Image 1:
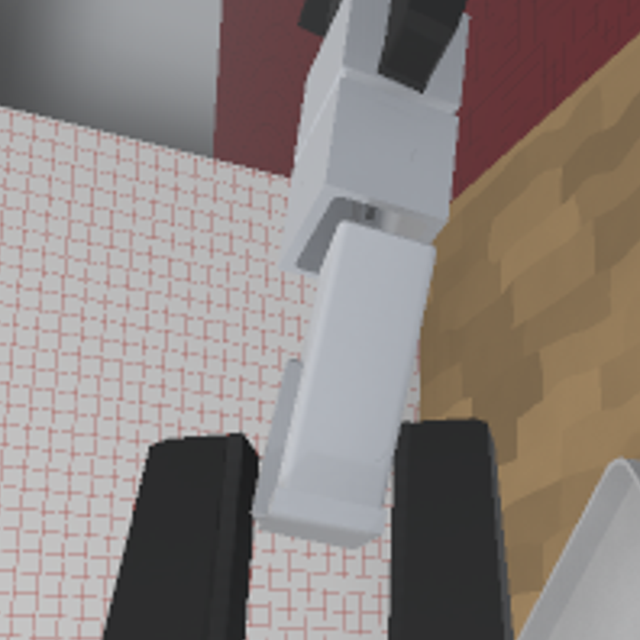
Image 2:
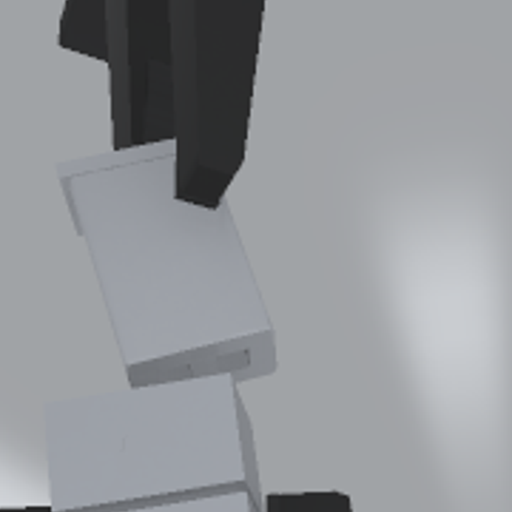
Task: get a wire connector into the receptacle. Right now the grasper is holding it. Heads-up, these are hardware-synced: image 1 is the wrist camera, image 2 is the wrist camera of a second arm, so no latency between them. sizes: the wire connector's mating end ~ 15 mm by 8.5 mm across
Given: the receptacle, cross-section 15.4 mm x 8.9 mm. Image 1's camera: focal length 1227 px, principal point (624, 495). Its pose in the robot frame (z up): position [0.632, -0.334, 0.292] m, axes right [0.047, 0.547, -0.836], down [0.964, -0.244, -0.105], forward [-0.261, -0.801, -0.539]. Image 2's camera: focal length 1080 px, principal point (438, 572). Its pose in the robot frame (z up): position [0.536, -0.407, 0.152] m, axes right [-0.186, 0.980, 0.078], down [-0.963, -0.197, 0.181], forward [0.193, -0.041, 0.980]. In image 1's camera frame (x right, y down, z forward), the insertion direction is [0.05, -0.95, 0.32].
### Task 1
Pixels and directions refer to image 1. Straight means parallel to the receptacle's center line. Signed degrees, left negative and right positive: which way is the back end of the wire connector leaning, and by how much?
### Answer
-5°

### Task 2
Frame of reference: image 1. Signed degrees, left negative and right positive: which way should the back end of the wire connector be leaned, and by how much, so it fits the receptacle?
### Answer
+5°

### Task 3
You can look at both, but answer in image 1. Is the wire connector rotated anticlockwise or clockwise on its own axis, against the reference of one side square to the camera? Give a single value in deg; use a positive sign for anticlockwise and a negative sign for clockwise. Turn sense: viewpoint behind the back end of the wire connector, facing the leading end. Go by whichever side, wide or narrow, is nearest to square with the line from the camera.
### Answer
-5

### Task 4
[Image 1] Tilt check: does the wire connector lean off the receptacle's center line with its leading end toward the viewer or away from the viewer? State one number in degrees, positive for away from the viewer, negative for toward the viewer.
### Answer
-9

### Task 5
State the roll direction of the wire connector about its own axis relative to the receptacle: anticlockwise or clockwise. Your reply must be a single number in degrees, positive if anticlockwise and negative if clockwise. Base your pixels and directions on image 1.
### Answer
7

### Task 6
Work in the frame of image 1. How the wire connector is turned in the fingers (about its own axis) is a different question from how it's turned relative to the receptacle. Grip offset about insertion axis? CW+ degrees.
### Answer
+22°

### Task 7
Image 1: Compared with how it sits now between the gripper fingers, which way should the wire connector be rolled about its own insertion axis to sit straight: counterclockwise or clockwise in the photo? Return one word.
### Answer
counterclockwise

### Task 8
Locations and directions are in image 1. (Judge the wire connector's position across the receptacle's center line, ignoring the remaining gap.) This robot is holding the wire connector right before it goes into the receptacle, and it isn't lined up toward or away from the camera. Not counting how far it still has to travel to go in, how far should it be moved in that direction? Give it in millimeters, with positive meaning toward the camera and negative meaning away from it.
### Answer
-5.5 mm

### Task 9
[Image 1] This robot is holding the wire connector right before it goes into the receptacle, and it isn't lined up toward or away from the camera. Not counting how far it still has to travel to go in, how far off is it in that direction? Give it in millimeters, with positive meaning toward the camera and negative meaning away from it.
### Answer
+5.5 mm

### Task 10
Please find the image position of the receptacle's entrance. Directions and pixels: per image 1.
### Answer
(358, 246)

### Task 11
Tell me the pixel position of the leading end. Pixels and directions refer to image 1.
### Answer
(376, 257)

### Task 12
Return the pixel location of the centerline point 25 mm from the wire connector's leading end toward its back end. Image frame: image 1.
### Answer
(318, 525)

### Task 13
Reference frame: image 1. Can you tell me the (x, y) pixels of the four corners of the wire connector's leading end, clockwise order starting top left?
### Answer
(341, 216), (439, 245), (407, 292), (320, 268)

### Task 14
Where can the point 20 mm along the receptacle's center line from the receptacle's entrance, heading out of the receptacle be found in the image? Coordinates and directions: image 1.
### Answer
(333, 441)

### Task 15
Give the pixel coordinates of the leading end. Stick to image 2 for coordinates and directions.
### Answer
(204, 369)

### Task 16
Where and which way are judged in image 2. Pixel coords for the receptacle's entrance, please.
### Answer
(153, 414)

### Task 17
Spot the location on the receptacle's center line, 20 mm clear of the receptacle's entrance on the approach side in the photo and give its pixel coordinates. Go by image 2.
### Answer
(135, 245)

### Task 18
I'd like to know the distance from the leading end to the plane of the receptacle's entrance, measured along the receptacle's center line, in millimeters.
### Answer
3.9 mm

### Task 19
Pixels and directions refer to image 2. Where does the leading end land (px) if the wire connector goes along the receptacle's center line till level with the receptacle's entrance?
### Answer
(208, 403)

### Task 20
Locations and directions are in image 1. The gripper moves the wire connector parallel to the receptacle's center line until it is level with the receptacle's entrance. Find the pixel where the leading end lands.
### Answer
(381, 220)

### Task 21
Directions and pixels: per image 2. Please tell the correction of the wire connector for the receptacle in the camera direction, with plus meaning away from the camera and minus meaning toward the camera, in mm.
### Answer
+1.5 mm

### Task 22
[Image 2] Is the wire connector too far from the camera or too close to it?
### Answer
Too close to the camera, by 1.5 mm.
